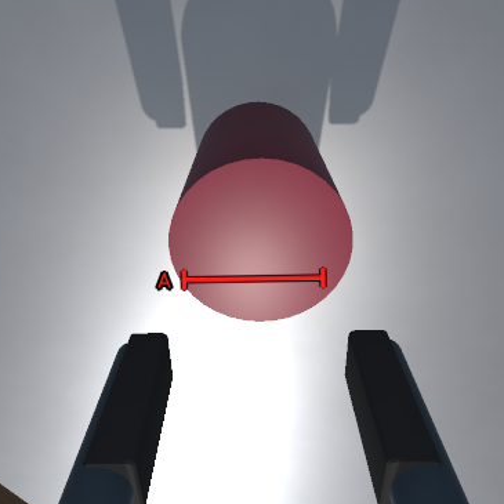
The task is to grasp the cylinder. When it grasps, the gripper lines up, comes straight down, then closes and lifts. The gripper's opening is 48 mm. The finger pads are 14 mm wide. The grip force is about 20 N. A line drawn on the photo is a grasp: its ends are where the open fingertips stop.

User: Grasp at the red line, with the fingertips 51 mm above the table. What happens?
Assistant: It slips out as the fingers close.
